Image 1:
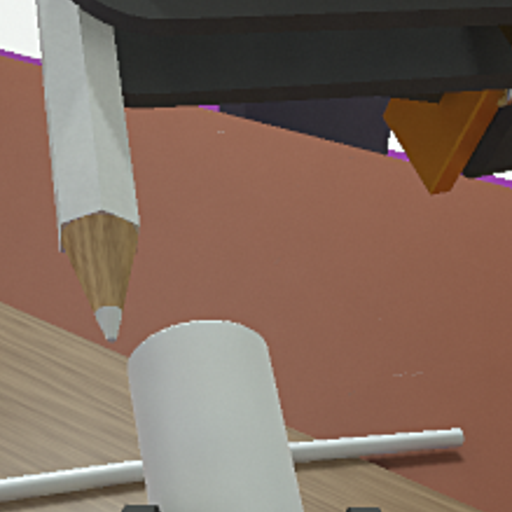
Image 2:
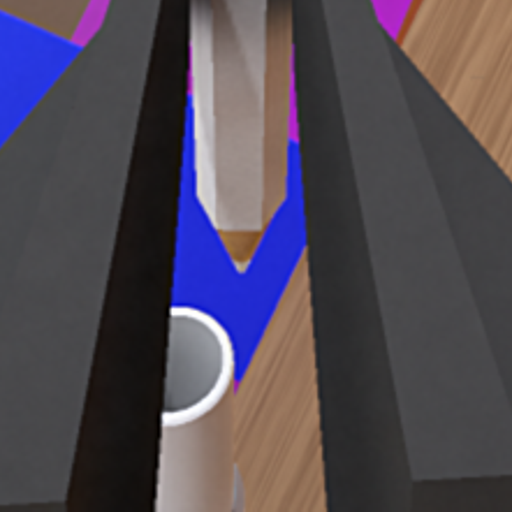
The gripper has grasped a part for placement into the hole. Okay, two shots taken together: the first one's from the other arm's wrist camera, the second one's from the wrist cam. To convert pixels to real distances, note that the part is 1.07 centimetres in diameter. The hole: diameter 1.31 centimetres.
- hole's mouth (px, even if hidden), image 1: x=197, y=358
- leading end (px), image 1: x=111, y=339
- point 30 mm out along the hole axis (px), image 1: x=157, y=150
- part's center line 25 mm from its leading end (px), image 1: x=92, y=174
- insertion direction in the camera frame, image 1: [0.23, 0.90, -0.38]
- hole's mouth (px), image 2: x=171, y=362
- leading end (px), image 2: x=241, y=268
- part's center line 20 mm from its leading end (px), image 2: x=241, y=170
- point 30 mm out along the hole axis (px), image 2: x=162, y=210
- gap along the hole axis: 8.5 mm
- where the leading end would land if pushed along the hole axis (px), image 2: x=241, y=307
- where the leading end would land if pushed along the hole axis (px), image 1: x=121, y=401

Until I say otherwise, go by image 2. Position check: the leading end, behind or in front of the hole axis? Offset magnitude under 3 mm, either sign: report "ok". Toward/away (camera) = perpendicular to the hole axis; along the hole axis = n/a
behind

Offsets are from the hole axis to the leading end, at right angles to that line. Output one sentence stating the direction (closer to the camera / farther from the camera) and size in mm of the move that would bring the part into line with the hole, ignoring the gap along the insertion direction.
Move it 6.7 mm closer to the camera.

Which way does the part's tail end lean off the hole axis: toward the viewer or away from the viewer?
toward

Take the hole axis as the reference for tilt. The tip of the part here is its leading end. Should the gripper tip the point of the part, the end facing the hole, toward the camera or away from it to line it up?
Toward the camera

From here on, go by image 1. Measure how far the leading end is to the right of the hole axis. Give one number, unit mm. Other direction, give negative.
-9.2

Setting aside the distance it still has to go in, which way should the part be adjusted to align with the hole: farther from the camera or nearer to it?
Nearer

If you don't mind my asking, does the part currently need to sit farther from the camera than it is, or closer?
closer
